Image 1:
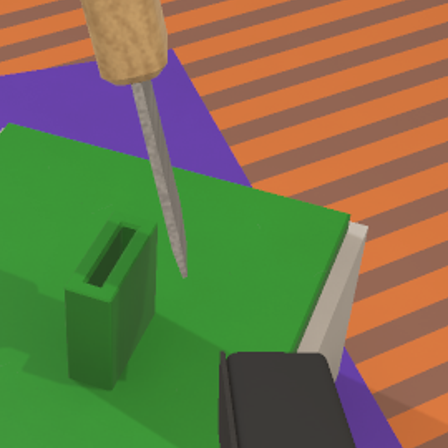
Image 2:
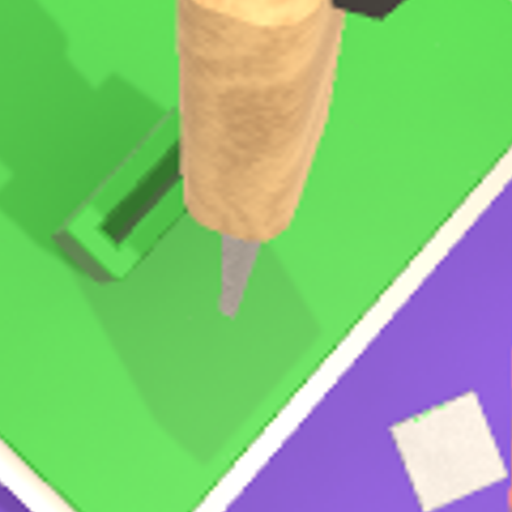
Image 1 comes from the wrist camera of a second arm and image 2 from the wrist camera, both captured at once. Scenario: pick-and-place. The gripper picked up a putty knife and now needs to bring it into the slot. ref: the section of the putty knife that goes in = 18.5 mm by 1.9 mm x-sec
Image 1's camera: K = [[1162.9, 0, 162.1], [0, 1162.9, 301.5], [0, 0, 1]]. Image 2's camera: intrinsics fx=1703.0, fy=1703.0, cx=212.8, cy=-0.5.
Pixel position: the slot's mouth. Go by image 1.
(112, 253)
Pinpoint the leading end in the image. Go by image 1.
(184, 259)
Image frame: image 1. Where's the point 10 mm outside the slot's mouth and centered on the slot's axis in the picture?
(112, 219)
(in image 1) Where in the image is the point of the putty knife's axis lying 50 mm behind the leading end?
(130, 38)
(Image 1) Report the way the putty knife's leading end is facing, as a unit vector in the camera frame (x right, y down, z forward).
[0.21, 0.81, 0.54]
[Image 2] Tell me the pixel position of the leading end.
(248, 268)
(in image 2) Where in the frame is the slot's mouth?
(158, 185)
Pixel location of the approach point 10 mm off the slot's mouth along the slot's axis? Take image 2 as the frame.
(167, 180)
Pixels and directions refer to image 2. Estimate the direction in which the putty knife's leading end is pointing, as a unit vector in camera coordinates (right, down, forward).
[0.00, 0.44, 0.90]
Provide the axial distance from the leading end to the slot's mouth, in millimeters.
4.9 mm
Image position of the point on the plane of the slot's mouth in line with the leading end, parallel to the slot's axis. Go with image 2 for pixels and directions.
(241, 269)
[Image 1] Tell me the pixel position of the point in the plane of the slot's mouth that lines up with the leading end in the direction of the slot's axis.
(183, 275)
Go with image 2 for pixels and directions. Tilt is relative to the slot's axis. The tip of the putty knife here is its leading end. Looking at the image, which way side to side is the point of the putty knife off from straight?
Right
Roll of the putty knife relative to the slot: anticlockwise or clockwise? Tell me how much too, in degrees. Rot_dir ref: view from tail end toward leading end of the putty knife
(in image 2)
Anticlockwise, 22 degrees
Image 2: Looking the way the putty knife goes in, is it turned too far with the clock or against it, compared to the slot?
Against it
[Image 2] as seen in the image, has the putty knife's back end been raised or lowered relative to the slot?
it's been raised.
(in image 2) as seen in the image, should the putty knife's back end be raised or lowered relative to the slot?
it should be lowered.
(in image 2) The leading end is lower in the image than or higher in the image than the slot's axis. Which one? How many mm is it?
Lower, 11.8 mm
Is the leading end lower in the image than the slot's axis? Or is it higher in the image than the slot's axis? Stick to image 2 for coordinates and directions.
Lower
